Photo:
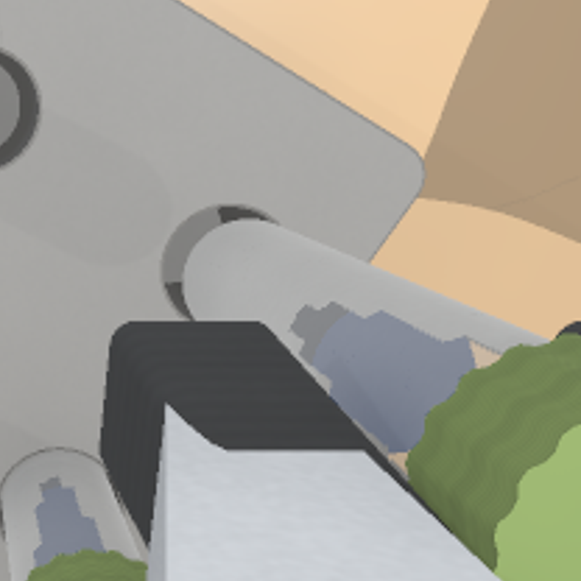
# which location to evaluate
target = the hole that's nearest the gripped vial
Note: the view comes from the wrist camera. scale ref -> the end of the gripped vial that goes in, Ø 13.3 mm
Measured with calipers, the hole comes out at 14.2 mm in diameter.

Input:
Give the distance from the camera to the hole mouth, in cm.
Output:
18.5 cm
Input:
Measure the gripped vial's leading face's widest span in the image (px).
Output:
116
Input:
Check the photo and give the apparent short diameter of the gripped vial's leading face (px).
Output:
109
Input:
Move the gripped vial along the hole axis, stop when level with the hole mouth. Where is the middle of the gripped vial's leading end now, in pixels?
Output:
(227, 268)
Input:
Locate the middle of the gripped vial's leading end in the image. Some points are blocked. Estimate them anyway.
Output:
(244, 280)
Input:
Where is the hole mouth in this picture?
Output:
(227, 269)
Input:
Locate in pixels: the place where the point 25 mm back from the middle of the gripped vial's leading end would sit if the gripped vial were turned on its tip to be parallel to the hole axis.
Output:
(296, 312)
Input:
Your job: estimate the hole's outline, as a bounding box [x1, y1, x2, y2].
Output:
[163, 207, 292, 330]
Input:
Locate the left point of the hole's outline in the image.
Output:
(163, 268)
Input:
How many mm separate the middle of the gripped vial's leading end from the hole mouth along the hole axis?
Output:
Can't tell exactly from nearly end-on: about 7 to 27 mm. A look from the side would settle it.
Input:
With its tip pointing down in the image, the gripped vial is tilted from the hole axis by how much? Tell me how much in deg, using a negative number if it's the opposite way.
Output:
0
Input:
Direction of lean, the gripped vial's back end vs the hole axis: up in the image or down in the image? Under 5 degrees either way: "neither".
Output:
neither
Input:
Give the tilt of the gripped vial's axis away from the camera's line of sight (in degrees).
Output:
12
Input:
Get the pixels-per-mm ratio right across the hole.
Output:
9.1
